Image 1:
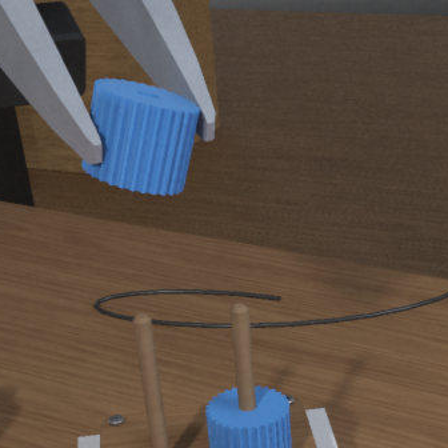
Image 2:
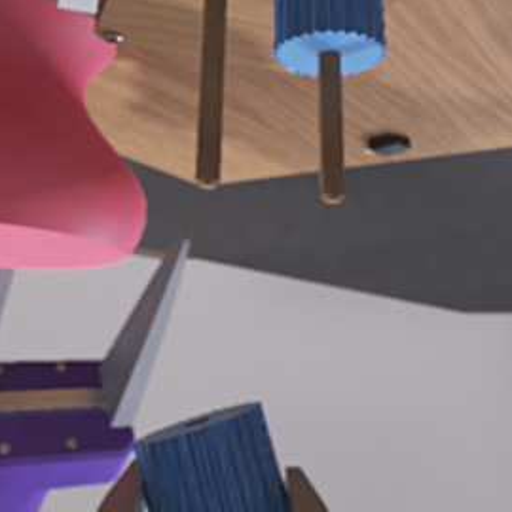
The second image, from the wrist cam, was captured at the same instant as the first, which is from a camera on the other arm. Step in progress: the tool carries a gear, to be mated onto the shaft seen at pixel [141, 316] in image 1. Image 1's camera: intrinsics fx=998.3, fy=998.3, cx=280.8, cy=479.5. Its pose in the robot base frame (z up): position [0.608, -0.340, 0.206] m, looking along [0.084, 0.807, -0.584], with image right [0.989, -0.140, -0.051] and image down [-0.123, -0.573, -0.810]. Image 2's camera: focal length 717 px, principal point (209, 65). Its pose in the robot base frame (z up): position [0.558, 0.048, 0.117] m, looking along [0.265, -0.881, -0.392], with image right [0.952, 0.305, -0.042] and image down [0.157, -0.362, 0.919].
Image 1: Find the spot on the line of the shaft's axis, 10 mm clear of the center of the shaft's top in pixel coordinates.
(136, 282)
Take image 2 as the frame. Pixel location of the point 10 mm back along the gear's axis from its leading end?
(212, 480)
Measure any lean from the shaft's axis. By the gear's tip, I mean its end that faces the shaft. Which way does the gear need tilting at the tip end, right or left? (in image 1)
Right
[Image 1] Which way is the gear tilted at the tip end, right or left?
Left
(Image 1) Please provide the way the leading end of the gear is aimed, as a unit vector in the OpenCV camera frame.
[-0.25, 0.84, 0.48]
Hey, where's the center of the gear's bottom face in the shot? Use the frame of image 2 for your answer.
(197, 422)
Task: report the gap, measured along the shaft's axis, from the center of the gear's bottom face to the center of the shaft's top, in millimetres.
42.4 mm
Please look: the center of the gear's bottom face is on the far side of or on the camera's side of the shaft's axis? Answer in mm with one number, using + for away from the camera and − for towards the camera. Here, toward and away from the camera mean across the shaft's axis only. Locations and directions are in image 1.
-10.7
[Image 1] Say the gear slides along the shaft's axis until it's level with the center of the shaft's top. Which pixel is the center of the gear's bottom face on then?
(154, 332)
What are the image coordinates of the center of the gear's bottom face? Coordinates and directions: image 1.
(133, 176)
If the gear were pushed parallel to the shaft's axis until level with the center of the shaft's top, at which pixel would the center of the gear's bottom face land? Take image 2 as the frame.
(207, 199)
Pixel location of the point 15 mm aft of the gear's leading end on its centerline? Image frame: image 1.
(144, 114)
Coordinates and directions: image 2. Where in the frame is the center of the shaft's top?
(207, 186)
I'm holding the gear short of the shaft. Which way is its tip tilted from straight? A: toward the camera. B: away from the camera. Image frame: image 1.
A
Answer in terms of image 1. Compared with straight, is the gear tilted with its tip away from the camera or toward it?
It's tilted with its tip toward the camera.
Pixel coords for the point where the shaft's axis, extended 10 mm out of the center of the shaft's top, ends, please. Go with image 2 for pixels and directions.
(205, 237)
